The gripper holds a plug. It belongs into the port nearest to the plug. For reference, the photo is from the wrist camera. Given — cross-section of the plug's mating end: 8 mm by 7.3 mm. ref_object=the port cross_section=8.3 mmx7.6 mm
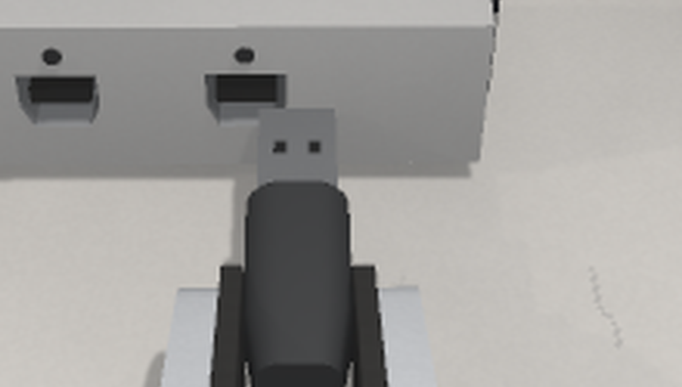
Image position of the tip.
(297, 131)
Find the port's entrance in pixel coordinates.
(246, 100)
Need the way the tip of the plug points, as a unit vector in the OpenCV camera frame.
[-0.01, -0.68, 0.73]
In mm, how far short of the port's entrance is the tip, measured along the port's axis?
0.4 mm
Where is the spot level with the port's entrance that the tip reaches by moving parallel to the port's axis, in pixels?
(297, 128)
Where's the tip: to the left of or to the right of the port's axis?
Right
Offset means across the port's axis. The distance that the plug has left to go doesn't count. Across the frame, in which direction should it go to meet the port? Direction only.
left
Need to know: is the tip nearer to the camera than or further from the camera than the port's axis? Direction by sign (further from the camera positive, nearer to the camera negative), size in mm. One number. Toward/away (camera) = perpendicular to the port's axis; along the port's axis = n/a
+4.2
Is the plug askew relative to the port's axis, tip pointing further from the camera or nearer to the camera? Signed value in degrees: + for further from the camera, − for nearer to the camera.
0
